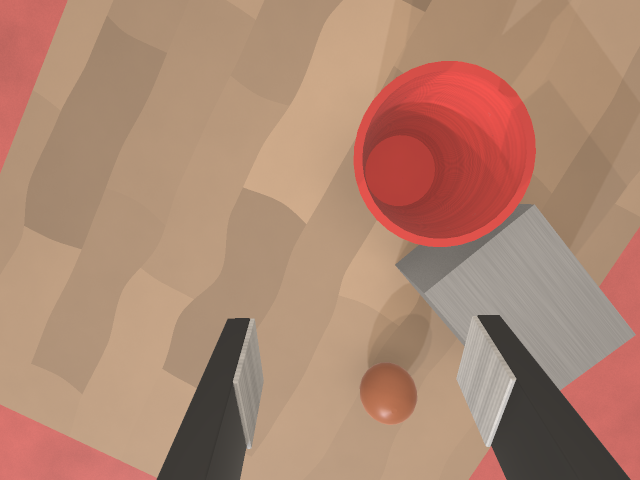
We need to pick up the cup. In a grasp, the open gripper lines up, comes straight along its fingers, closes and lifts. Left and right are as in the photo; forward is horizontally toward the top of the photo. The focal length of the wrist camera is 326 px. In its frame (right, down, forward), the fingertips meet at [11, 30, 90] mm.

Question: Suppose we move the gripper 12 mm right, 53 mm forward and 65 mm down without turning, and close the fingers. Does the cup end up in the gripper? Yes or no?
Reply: Yes

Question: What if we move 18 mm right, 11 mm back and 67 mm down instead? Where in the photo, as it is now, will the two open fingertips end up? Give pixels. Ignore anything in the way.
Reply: [323, 307] and [440, 306]

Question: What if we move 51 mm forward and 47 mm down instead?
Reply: [278, 174] and [420, 171]
